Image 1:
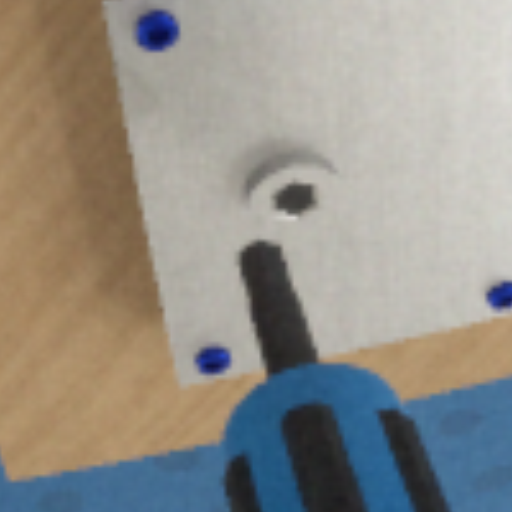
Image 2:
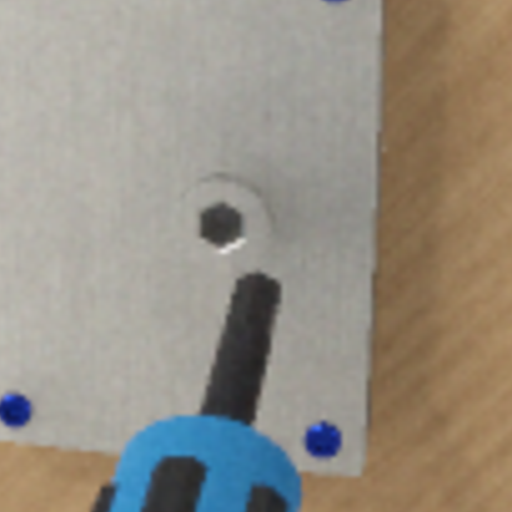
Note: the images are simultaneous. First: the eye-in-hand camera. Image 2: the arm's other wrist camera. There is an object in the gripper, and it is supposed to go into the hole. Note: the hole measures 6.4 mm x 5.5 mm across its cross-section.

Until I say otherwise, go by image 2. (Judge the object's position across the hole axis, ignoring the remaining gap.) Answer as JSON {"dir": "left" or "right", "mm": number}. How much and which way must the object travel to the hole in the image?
{"dir": "left", "mm": 7}
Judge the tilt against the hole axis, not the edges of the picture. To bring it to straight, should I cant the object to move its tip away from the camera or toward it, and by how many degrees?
Tip away from the camera, 12°
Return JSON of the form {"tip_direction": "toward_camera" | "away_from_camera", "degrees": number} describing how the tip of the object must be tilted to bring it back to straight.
{"tip_direction": "away_from_camera", "degrees": 12}
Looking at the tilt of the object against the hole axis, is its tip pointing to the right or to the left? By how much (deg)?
Left, 5 deg
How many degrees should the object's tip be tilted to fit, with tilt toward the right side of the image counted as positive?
5°
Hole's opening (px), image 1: [295, 201]
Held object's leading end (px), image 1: [259, 257]
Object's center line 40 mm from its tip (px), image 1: [327, 477]
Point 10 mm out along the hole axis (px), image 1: [312, 258]
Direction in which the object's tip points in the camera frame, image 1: [-0.22, -0.36, 0.91]
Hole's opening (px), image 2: [220, 227]
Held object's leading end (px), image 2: [258, 288]
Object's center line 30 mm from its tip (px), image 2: [215, 462]
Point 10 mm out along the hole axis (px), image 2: [206, 259]
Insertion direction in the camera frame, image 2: [0.28, -0.24, 0.93]
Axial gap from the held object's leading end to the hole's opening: 1.1 cm
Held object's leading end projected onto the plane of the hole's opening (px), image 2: [272, 253]
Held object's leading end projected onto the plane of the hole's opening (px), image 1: [242, 195]
